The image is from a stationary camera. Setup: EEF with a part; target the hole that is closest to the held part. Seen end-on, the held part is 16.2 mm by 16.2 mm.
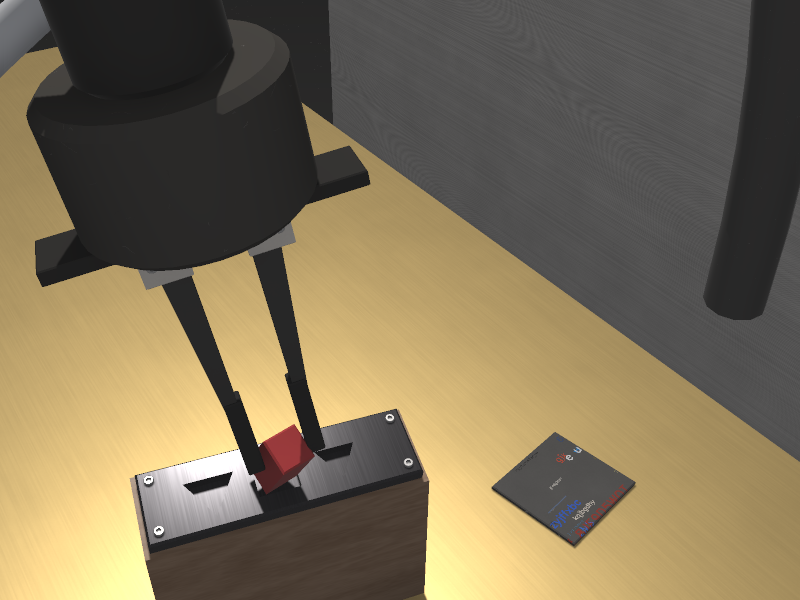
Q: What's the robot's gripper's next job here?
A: Tilt the part's back end 15° left and 16° away from the camera, pivoting on its tip. Twist it 20° clockwise, as seen from its back end. Shift the part 2 mm right. Then guide it straight in.
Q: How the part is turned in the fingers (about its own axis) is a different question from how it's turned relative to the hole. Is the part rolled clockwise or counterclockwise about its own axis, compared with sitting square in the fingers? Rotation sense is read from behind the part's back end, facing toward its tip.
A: counterclockwise
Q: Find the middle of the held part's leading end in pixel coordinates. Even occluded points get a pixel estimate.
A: [271, 470]
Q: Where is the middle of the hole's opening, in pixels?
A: [275, 473]
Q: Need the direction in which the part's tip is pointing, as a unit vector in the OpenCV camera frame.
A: [-0.36, 0.44, 0.82]
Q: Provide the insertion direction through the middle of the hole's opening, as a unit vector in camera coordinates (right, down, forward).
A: [-0.08, 0.67, 0.74]
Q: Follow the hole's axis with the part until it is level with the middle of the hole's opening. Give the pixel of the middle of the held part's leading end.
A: [271, 474]
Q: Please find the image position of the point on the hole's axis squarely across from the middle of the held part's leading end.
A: [275, 469]
